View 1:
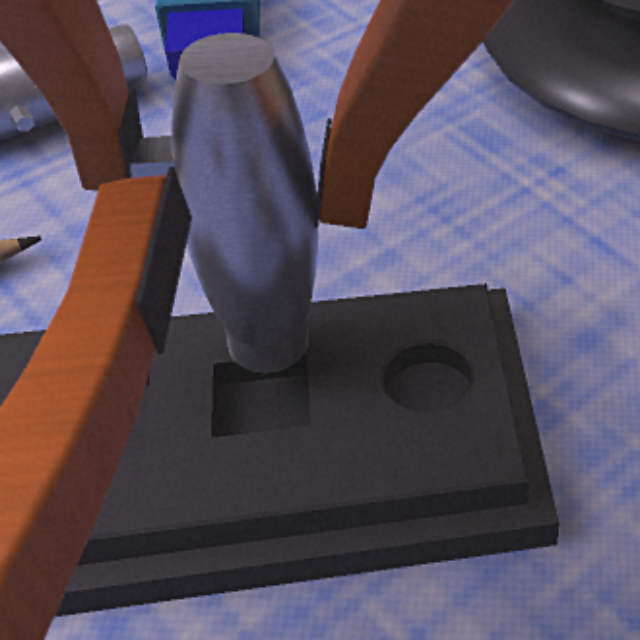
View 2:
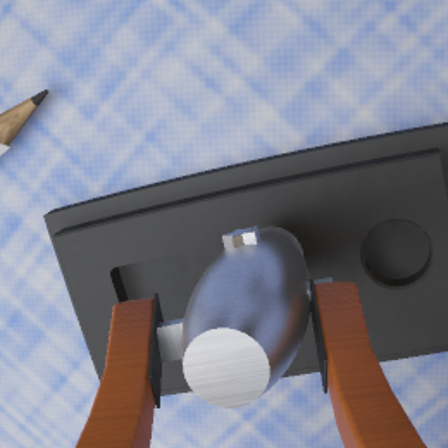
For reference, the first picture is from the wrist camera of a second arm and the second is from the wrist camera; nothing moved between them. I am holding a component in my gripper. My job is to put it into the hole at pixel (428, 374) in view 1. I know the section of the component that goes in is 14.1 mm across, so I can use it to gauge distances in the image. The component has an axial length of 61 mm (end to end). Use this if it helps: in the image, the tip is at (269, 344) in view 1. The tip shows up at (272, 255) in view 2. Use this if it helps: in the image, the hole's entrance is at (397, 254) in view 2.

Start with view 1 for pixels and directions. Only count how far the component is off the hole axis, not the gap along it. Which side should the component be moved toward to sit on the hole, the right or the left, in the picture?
right
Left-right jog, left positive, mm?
-27.5 mm
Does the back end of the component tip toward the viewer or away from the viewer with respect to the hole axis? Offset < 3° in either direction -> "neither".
neither
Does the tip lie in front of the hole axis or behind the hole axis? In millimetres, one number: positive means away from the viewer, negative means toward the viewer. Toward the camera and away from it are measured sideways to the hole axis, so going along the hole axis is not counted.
7.2
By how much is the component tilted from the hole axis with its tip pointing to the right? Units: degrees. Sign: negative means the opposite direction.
-1
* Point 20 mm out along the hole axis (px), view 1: (424, 298)
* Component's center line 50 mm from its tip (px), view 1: (236, 119)
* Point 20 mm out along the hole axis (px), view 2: (400, 283)
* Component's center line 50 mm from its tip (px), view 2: (237, 341)
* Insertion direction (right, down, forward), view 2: [0.13, -0.41, 0.90]
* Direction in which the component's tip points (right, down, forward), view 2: [0.11, -0.39, 0.91]
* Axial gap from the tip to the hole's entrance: 5.4 mm
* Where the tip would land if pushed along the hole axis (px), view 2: (275, 249)
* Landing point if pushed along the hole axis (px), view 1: (272, 364)
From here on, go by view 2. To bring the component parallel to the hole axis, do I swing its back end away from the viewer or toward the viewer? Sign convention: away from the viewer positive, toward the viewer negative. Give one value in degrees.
1
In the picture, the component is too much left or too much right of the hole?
Too much left
